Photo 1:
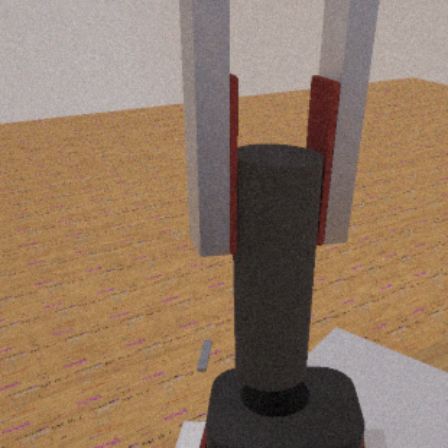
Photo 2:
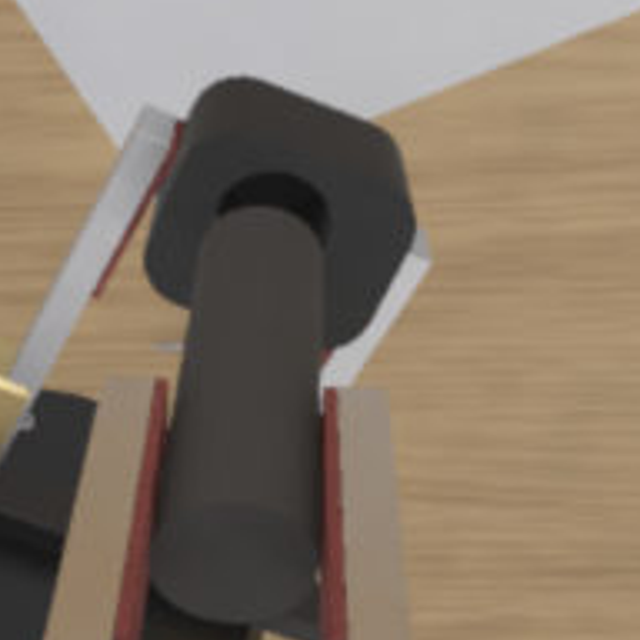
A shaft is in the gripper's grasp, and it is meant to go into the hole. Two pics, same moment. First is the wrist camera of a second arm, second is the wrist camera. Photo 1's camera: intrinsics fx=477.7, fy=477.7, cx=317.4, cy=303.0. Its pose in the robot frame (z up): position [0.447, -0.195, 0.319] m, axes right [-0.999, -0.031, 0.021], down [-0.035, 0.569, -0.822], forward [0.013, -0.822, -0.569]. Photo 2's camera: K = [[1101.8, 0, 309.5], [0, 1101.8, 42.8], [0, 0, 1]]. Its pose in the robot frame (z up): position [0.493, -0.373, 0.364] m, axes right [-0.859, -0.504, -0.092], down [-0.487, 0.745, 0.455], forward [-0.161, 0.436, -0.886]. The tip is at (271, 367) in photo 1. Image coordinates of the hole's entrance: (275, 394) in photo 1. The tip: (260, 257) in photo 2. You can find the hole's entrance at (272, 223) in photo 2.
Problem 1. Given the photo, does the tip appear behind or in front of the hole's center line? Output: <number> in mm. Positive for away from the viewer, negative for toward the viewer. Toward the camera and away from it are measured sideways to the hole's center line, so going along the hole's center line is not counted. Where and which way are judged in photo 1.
-1
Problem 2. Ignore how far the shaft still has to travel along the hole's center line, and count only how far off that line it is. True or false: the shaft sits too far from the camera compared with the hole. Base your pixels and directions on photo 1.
False
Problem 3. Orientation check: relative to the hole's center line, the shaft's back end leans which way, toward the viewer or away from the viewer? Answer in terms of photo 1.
toward
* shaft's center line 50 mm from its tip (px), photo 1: (277, 157)
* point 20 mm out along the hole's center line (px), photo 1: (278, 324)
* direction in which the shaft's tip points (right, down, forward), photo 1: [-0.07, 0.86, 0.51]
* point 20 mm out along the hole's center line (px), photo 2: (271, 301)
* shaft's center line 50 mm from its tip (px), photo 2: (233, 560)
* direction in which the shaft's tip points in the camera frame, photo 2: [0.01, -0.43, 0.90]
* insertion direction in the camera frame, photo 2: [-0.02, -0.36, 0.93]
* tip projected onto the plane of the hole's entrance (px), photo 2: (261, 226)
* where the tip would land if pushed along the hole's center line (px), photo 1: (270, 396)
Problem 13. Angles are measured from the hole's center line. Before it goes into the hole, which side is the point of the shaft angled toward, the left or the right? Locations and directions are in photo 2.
It's angled toward the right.
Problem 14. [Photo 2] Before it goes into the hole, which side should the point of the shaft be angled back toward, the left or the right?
It should be angled back toward the left.
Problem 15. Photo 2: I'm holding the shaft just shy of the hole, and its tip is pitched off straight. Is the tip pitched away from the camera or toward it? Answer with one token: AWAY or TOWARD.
TOWARD
